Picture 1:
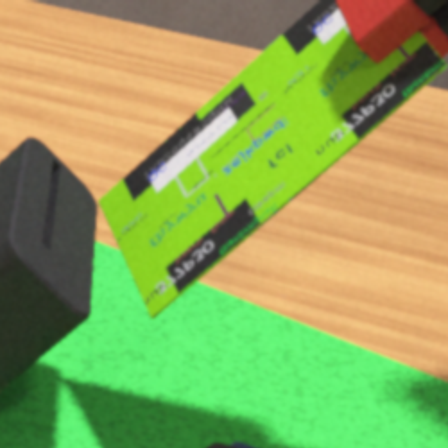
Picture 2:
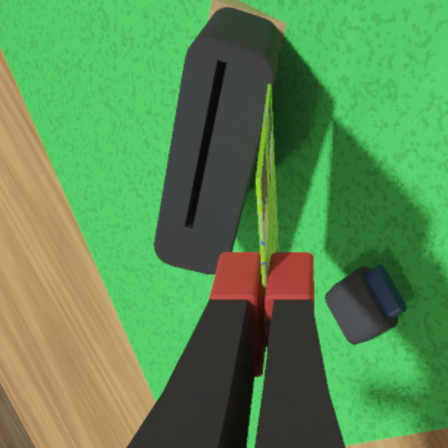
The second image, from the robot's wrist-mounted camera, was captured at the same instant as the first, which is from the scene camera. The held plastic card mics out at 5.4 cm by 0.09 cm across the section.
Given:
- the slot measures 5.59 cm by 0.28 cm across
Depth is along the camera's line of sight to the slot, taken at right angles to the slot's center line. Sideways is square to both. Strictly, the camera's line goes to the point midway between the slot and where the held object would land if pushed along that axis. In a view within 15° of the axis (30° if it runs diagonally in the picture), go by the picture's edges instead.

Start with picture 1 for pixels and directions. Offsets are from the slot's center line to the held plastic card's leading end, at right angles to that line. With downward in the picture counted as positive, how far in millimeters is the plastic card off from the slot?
+21.7 mm
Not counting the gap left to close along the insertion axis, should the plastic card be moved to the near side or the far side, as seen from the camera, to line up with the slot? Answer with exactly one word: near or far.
near
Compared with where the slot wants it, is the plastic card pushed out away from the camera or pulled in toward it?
Pushed out
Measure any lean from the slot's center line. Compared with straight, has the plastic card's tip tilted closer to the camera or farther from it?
Closer to the camera.
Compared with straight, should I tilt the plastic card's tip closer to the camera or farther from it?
Farther from the camera.
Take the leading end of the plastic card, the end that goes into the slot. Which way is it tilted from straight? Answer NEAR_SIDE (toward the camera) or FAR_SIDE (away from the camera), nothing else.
NEAR_SIDE
